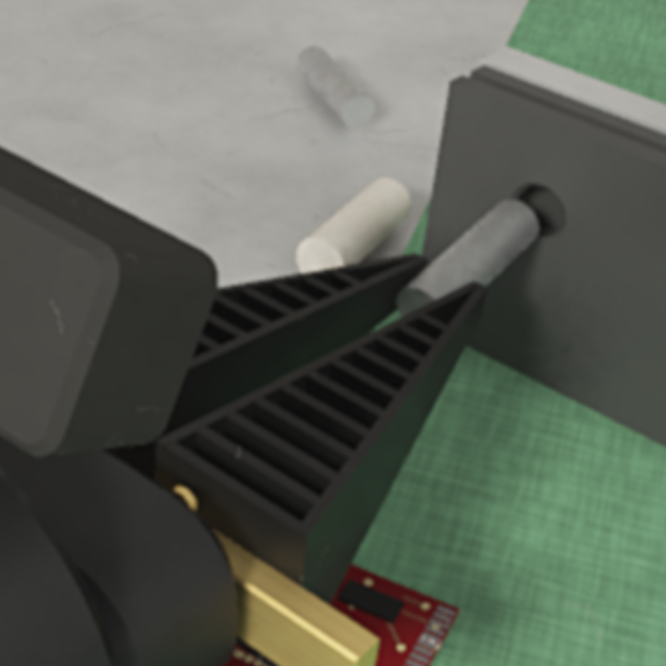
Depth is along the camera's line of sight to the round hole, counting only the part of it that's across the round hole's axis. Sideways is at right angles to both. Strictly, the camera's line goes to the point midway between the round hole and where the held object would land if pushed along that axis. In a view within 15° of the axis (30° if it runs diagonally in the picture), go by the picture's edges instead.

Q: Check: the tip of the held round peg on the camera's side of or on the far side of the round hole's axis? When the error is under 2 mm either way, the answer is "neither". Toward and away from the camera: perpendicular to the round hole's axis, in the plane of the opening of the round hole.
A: Far side
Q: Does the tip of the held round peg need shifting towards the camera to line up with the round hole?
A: Yes
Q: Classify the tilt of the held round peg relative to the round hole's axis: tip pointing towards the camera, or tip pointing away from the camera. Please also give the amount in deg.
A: 3 degrees towards
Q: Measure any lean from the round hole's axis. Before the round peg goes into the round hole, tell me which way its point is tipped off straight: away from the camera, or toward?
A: Toward
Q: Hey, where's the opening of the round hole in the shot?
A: (537, 213)
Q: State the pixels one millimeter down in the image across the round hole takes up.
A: 4.3
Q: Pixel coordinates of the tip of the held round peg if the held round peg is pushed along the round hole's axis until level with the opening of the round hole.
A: (525, 216)
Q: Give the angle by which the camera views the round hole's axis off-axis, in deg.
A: 37
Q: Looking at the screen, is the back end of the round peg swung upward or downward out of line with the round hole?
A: downward
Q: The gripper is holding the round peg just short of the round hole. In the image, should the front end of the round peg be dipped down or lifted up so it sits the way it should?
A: down
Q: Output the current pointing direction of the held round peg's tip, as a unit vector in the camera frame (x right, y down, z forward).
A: [0.60, -0.50, 0.63]
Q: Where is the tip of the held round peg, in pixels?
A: (516, 222)
